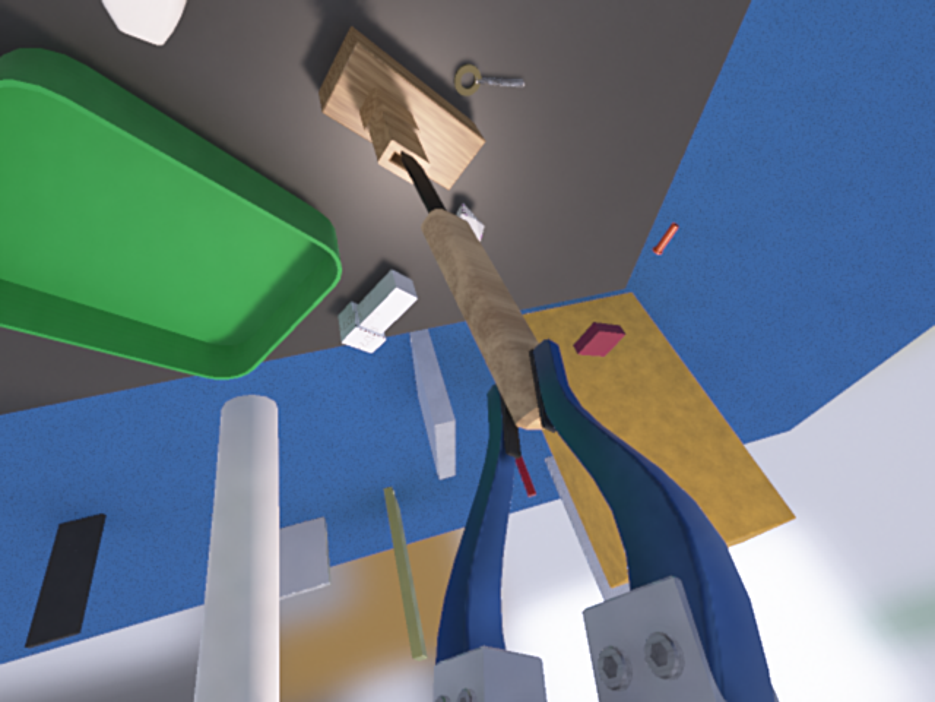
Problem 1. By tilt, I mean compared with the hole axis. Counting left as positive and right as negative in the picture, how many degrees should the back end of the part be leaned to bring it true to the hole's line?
4°
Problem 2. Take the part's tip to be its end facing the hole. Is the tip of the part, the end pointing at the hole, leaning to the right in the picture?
No
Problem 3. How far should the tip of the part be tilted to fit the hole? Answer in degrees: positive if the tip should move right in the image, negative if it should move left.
+4°
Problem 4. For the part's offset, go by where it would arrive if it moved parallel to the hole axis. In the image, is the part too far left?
No
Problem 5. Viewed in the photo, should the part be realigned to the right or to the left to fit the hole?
Left
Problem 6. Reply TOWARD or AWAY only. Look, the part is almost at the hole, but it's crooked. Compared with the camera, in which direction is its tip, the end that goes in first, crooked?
TOWARD
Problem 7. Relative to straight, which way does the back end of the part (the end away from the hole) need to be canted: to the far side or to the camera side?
Camera side
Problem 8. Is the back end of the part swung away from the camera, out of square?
Yes
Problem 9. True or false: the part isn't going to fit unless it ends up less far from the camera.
False
